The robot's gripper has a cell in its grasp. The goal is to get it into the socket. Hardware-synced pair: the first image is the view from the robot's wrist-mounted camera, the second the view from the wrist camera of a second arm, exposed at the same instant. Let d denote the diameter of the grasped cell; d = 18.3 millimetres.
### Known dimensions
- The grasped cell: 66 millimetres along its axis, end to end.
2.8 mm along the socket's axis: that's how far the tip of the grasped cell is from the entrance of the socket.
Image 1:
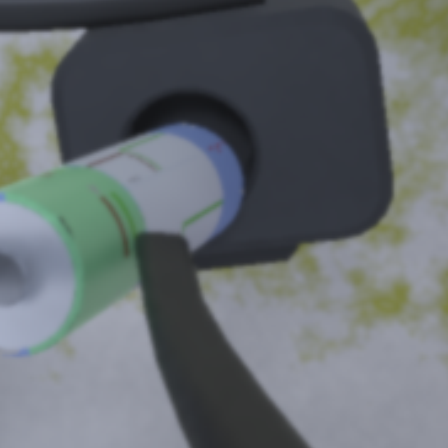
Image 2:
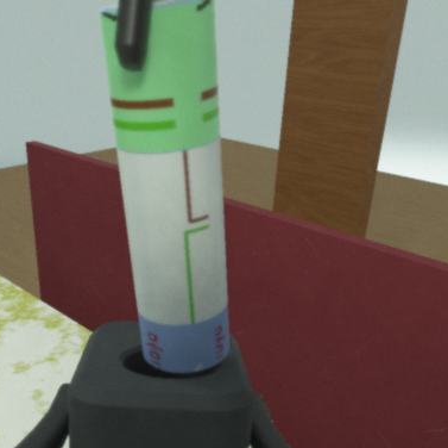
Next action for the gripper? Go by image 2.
Swing the cell's rear end 7° right and 14° away from the camera, pivoting on its tip. Move the cell 3.4 mm left. Then push it straight in.
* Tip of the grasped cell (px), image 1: x=184, y=183
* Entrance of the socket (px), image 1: x=187, y=157
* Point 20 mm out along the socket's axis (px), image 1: x=180, y=191
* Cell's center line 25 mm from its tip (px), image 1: x=129, y=211
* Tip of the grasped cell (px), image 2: x=186, y=349
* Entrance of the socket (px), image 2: x=169, y=359
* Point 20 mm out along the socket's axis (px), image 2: x=174, y=268
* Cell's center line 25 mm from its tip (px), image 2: x=176, y=239
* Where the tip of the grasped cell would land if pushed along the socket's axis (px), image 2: x=185, y=361
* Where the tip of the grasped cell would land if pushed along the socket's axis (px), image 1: x=185, y=178
